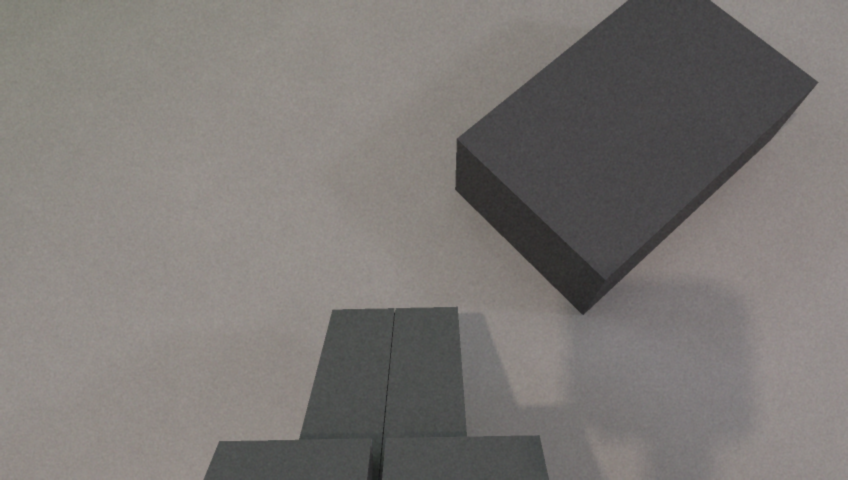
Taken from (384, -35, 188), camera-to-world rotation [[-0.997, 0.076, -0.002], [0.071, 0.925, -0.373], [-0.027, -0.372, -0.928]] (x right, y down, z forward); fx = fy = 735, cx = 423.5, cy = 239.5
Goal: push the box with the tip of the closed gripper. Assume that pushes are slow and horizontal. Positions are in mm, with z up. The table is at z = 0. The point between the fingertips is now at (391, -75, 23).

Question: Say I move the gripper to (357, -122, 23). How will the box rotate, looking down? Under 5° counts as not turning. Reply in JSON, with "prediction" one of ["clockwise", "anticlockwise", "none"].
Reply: {"prediction": "clockwise"}

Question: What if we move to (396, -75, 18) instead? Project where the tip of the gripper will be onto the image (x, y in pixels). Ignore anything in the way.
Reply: (379, 354)

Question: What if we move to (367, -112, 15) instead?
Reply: (483, 208)

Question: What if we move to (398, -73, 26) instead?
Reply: (367, 355)

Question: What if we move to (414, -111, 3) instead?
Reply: (309, 241)

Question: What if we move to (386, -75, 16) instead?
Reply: (421, 353)
